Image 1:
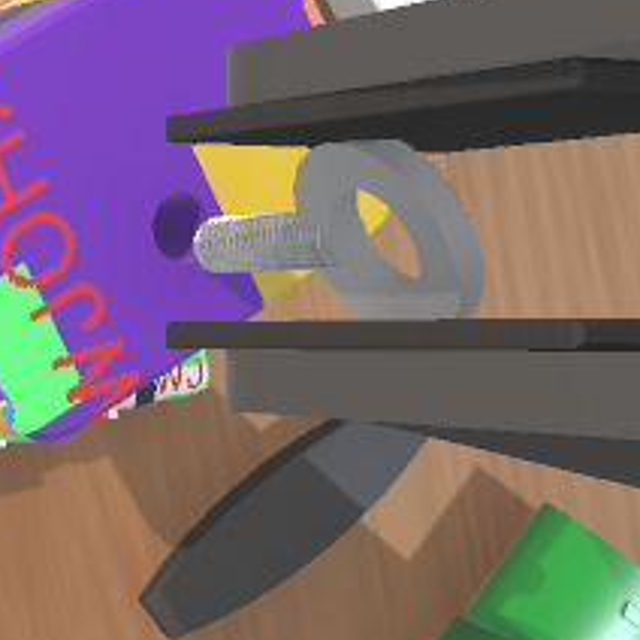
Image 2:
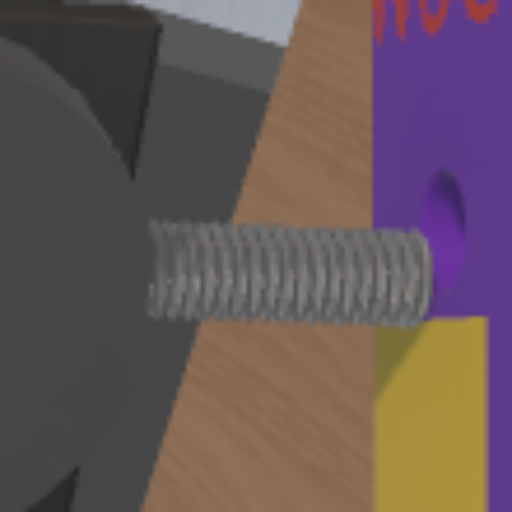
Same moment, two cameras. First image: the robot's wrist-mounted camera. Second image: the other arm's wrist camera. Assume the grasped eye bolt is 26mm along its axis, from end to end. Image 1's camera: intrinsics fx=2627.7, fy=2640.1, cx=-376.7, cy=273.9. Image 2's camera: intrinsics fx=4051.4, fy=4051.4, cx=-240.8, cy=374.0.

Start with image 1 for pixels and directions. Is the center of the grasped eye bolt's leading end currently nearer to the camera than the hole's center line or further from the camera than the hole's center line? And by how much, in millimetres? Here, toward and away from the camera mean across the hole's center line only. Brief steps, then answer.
Image 1: leading end at [217, 245], hole at [182, 228]
Image 2: leading end at [416, 279], hole at [442, 232]
Let g be the gap along the axis, d the offset away from image 1's camera, and s the offset downward in image 1
s ≈ 1.3 mm
In image 1 it looks 2.2 mm out along the axis: 0.56 g + 0.83 d - 0.01 s = 2.2
In image 2 it looks 1.0 mm out along the axis: 0.93 g + 0.13 d + 0.34 s = 1.0
Solving: g = 0.3 mm, d = 2.5 mm
Answer: further, 2.5 mm
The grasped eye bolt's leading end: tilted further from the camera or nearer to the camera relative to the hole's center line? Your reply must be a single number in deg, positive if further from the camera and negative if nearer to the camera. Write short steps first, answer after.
Leading end at [217, 245]
20 mm back along its center line: [397, 234]
If it were straight, that would be at [404, 229]
The difference has a component of 7.4 px nearer to the camera
At about 13.23 px/mm, that's 7.4 / 13.23 = 0.6 mm
Its tail end leans asin(0.6 / 20) = 2° that way, so its leading end points further from the camera
Answer: 2
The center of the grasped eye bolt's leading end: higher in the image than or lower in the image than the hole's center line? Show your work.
Leading end at [217, 245], hole at [182, 228]
Gap along the axis ≈ 0.2 mm
Pushed straight in, it lands at [215, 245]
Its miss has a component of 19.6 px toward the bottom of the picture
Scale that way ≈ 14.6 px/mm
Offset = 19.6 / 14.6 = 1.3 mm
Answer: lower
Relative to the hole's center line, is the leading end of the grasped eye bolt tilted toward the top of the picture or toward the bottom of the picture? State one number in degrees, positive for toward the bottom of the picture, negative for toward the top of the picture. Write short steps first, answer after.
Leading end at [217, 245]
20 mm back along its center line: [397, 234]
If it were straight, that would be at [404, 229]
The difference has a component of 4.5 px toward the bottom of the picture
At about 16.25 px/mm, that's 4.5 / 16.25 = 0.3 mm
Its tail end leans asin(0.3 / 20) = 1° that way, so its leading end points toward the top of the picture
Answer: -1
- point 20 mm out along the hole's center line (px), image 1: [367, 210]
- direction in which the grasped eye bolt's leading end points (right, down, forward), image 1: [-0.35, 0.02, 0.94]
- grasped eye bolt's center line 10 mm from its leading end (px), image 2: [176, 269]
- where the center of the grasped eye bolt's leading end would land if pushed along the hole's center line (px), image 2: [421, 279]
